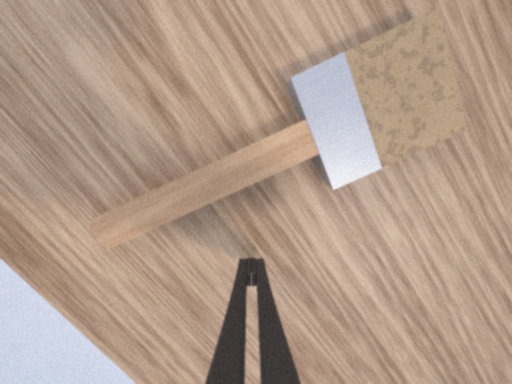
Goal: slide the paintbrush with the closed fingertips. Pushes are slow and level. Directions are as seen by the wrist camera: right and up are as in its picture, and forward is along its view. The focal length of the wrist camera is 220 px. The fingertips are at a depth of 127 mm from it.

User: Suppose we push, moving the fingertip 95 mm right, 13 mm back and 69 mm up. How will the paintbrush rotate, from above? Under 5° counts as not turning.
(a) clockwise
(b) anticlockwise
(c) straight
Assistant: c

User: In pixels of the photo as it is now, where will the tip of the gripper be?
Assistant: [434, 139]
